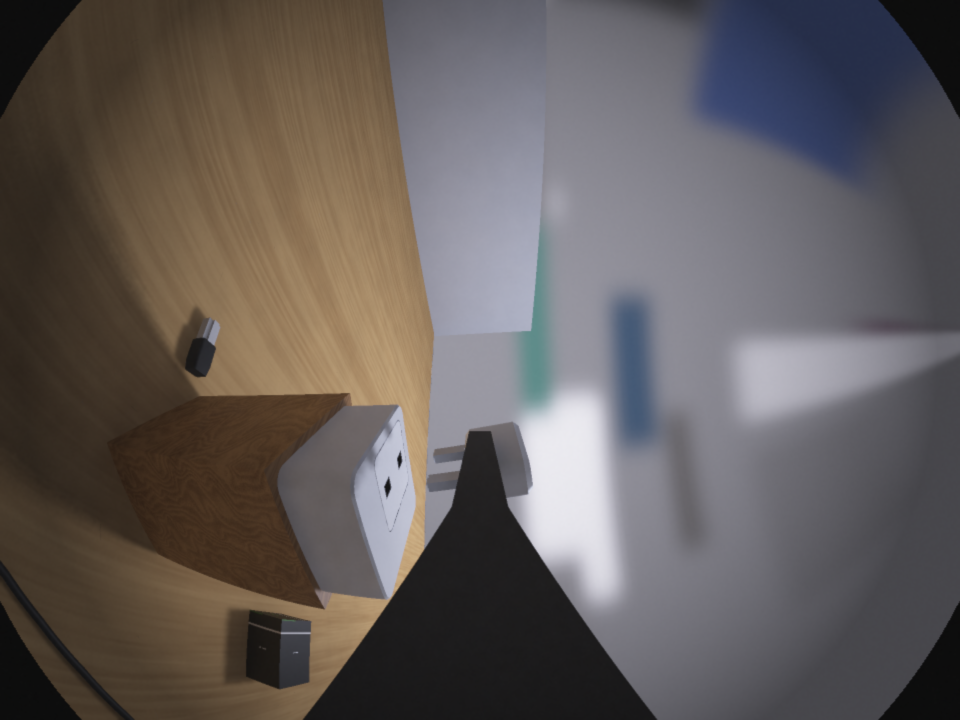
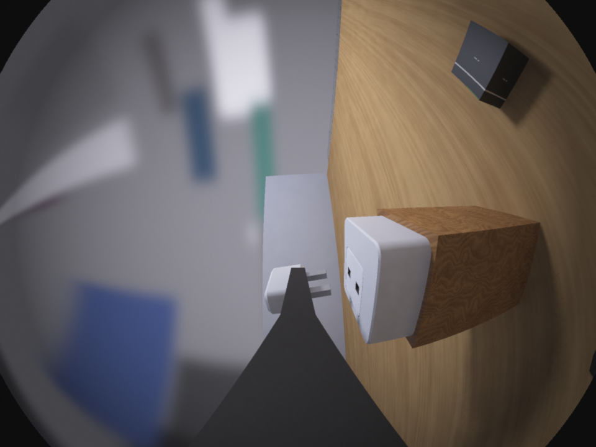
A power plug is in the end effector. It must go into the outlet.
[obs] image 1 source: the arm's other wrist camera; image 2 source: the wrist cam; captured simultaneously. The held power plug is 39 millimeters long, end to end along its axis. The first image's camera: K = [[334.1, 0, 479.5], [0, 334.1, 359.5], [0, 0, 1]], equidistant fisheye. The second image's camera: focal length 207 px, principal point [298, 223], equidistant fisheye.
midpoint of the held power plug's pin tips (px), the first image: [431, 469]
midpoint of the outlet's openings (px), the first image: [394, 472]
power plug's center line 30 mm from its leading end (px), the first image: [504, 457]
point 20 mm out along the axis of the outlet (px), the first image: [442, 472]
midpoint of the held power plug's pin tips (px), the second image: [328, 280]
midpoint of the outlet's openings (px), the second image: [352, 279]
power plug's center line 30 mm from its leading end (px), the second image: [283, 288]
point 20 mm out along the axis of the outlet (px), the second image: [322, 282]
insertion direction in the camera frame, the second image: [1.00, -0.05, -0.02]
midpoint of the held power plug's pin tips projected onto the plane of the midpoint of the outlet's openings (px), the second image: [352, 279]
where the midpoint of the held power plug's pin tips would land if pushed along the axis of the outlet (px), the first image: [395, 469]
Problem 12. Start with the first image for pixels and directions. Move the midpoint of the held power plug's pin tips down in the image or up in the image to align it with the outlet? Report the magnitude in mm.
down, 1 mm
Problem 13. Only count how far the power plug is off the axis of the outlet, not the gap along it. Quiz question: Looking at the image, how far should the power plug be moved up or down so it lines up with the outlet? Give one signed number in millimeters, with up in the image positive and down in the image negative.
-1 mm
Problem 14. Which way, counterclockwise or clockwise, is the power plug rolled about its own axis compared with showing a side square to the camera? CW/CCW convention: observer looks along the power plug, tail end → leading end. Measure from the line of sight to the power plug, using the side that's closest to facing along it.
counterclockwise
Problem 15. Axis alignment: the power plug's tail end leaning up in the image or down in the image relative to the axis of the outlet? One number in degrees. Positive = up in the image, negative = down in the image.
6
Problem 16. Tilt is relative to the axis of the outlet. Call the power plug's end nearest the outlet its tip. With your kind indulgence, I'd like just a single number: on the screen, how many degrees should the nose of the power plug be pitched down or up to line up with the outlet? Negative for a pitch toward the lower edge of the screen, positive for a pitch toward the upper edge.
+6°
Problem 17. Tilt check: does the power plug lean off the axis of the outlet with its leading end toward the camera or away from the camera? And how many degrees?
away, 3°
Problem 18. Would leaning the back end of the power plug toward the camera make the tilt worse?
Yes
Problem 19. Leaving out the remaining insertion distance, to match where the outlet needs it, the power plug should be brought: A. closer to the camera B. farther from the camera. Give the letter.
A
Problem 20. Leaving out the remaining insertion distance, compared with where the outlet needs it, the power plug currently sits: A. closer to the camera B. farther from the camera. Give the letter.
B
